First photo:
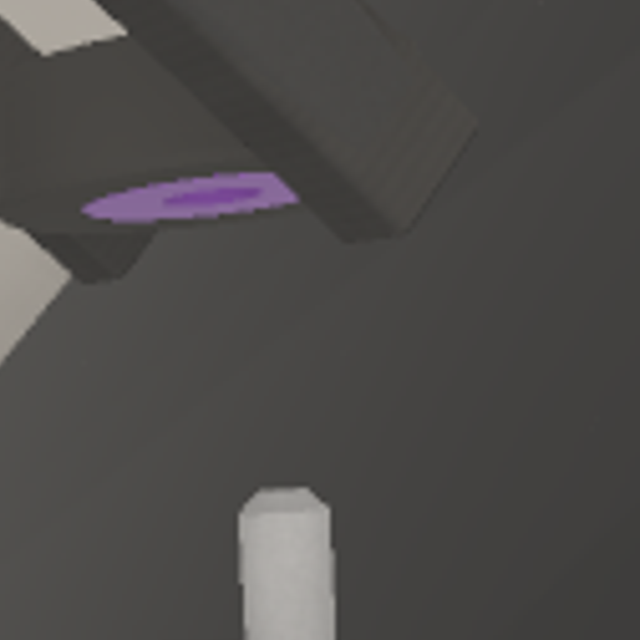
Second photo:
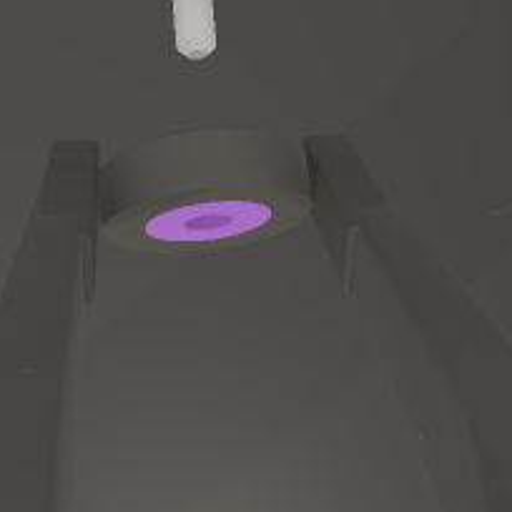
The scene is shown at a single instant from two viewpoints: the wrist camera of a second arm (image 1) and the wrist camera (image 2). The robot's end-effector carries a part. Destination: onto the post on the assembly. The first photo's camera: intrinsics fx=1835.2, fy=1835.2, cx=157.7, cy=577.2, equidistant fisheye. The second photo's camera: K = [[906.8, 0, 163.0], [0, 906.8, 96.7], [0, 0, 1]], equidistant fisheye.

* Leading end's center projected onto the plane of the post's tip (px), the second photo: (190, 41)
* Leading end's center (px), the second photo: (201, 166)
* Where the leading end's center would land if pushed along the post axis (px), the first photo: (231, 494)
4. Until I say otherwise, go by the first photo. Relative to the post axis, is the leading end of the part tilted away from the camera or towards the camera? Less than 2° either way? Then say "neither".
neither
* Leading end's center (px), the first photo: (213, 197)
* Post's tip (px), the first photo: (282, 490)
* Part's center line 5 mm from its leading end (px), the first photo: (205, 136)
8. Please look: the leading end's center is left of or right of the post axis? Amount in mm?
Left, 4 mm
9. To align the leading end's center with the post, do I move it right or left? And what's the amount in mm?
Right, 4 mm
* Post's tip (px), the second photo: (197, 54)
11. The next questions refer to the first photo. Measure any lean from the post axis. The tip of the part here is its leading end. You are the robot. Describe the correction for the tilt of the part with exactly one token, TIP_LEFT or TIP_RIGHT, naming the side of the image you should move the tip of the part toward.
TIP_LEFT
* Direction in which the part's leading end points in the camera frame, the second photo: [-0.11, -0.90, 0.42]
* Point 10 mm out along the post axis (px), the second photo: (201, 104)
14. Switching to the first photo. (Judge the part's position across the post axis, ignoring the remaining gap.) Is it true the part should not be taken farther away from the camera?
No
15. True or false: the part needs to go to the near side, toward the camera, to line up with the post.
False
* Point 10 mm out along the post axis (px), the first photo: (275, 368)
